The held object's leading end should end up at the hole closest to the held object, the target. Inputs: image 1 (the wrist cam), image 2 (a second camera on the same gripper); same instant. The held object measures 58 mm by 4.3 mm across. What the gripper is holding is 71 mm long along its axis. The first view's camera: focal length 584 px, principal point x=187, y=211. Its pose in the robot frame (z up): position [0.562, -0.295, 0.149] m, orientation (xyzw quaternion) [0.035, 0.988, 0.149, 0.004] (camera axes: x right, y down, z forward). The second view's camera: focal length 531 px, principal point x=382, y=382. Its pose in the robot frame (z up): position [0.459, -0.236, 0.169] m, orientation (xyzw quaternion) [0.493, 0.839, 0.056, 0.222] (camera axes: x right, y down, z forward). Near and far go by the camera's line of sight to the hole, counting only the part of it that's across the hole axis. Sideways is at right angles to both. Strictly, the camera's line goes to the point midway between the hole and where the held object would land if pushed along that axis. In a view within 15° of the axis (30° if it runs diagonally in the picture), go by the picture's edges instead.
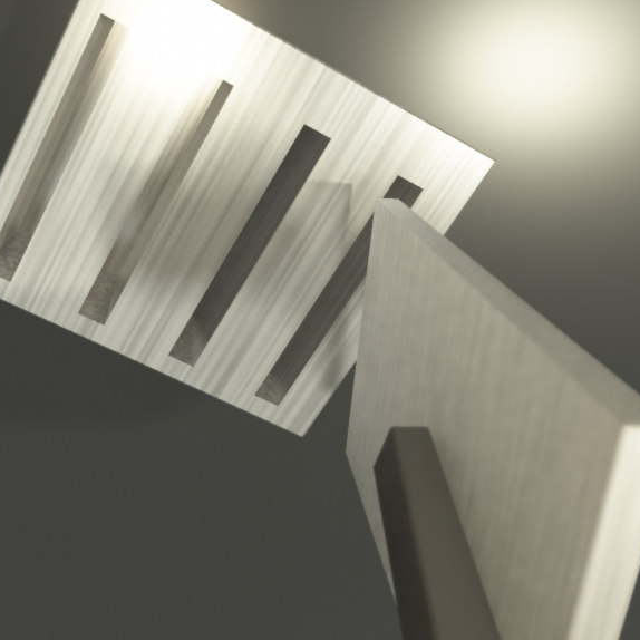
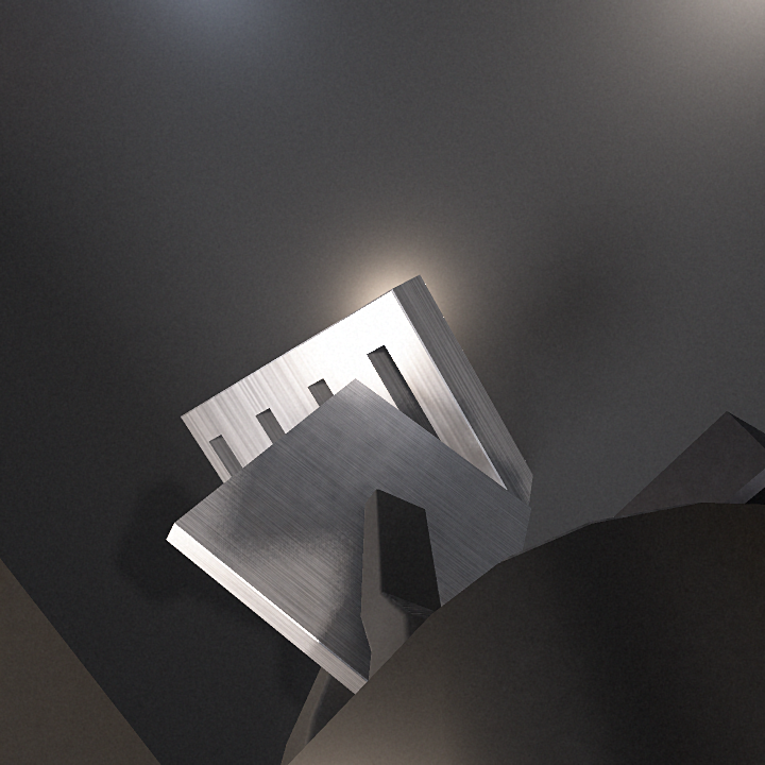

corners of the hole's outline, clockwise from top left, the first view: x=397, y=174, x=423, y=189, x=278, y=406, x=254, y=395
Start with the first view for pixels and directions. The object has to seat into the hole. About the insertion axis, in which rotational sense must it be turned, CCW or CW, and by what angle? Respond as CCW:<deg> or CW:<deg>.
CW:26
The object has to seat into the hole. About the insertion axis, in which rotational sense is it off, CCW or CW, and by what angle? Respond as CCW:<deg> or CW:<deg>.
CCW:26
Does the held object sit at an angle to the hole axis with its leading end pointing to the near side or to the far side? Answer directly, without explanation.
far side
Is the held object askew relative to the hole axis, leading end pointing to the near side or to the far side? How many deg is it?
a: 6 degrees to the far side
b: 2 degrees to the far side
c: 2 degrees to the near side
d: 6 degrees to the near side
b
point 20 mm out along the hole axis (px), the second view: x=408, y=469
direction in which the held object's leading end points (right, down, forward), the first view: [0.04, -0.27, 0.96]
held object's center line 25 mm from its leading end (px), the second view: x=408, y=494
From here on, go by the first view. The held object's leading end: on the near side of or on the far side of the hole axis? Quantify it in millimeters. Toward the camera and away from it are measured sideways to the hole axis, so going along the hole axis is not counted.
5 mm to the far side
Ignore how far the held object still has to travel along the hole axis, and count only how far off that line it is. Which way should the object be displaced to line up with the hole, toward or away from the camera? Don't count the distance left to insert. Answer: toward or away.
toward
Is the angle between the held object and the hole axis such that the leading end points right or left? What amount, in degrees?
1 degree right
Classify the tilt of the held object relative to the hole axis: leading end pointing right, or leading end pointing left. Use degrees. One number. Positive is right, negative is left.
1
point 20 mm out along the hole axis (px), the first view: x=359, y=343
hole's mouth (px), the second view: x=427, y=438
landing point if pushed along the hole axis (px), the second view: x=445, y=431
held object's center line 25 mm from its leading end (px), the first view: x=409, y=404
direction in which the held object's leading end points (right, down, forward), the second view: [0.36, -0.33, 0.87]
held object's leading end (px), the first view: x=369, y=333
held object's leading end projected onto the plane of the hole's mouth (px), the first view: x=356, y=310
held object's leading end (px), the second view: x=437, y=446
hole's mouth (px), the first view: x=334, y=297
